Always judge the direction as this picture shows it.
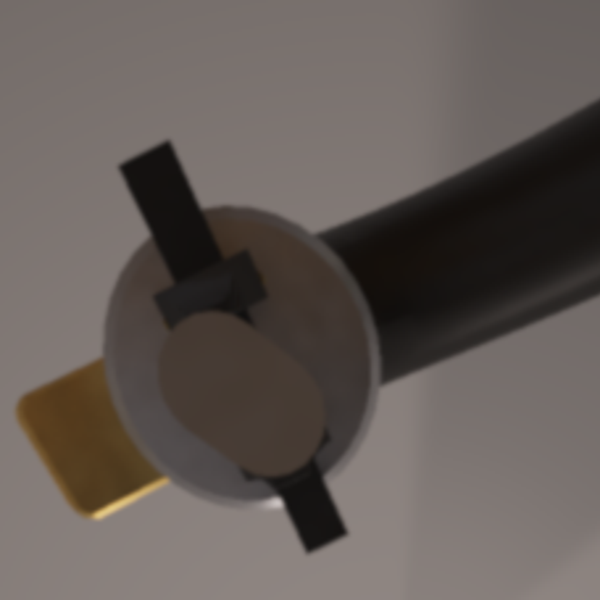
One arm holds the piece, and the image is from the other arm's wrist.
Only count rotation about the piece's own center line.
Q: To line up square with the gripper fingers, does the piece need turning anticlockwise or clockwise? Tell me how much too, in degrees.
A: clockwise, 30 degrees
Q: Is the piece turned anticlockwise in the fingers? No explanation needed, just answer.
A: yes
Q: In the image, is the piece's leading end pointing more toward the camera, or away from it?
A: toward
